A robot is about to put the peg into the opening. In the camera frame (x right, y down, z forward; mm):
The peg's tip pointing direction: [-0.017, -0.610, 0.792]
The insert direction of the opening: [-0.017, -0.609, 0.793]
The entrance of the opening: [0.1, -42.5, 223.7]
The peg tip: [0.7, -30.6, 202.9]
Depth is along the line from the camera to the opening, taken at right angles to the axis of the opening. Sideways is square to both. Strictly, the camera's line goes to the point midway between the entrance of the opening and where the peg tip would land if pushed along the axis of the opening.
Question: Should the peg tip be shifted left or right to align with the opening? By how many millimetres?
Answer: 0 mm
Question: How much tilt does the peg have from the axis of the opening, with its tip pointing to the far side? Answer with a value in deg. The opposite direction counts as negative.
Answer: 0
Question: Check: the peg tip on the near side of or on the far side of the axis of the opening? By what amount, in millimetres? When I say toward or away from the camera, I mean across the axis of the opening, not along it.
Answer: 3 mm to the near side
